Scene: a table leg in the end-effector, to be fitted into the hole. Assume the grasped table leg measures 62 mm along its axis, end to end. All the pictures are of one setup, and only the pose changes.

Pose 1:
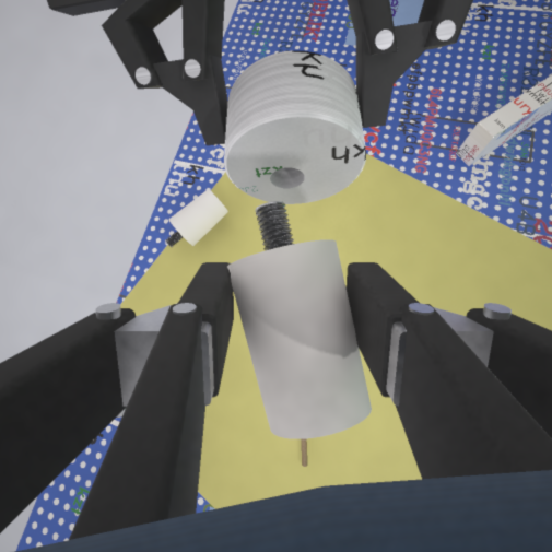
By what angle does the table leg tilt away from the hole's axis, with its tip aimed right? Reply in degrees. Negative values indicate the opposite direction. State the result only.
-12

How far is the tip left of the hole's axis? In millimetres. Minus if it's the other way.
+5.7

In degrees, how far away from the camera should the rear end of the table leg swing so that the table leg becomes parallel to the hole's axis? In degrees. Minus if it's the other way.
-15

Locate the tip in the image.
(269, 206)

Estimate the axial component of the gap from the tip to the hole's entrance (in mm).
8.6 mm

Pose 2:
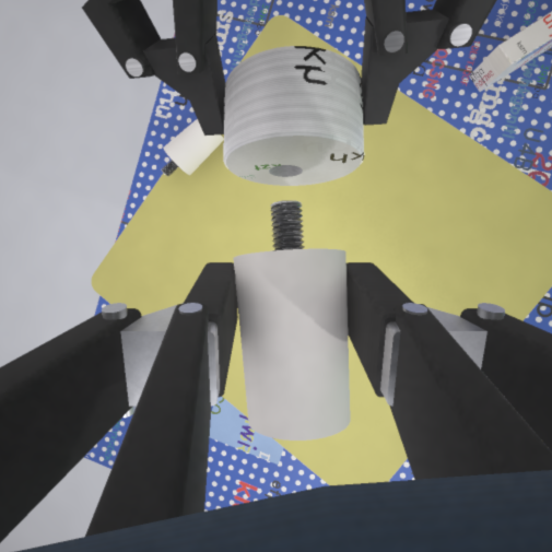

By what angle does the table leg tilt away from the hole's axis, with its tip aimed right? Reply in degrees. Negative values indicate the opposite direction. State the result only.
-3

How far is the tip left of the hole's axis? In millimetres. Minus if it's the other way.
0.0

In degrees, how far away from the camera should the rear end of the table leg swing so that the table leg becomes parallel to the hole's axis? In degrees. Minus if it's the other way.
0

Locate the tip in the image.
(285, 204)

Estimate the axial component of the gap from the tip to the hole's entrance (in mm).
11.7 mm

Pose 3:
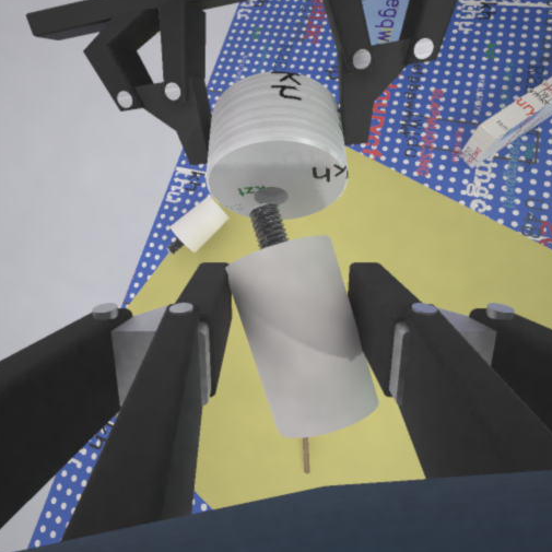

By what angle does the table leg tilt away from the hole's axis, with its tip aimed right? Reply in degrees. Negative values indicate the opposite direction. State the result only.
-17

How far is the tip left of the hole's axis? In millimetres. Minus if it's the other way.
+2.6

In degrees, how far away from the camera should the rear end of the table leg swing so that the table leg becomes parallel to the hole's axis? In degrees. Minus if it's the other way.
-11

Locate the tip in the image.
(262, 208)

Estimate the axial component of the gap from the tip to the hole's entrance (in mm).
3.3 mm
